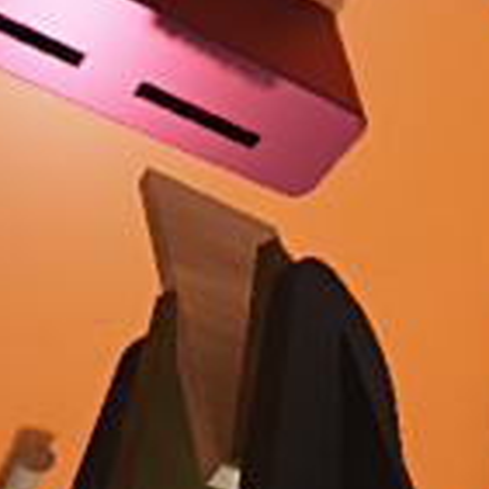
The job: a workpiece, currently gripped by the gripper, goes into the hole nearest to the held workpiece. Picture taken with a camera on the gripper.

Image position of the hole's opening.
[199, 116]
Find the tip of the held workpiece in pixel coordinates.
[209, 204]
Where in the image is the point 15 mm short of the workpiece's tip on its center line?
[231, 273]
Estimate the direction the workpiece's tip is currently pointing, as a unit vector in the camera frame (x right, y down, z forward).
[-0.26, -0.47, 0.84]
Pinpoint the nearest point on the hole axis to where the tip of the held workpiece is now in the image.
[208, 203]
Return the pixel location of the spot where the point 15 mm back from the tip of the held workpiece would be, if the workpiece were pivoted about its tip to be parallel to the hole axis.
[218, 293]
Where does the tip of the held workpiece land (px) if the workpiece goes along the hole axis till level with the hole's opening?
[200, 116]
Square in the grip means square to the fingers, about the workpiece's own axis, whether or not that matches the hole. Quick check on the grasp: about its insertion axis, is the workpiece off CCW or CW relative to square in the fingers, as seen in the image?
CCW
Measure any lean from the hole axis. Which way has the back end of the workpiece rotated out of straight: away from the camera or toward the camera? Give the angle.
Toward the camera, 10°
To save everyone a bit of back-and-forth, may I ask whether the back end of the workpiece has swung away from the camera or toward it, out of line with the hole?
Toward
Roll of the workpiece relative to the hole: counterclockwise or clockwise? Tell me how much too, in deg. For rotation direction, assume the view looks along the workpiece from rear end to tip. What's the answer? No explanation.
2° clockwise
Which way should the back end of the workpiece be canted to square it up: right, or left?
It should be canted left.
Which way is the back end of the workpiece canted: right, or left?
It's canted right.
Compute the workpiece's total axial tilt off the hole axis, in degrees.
12
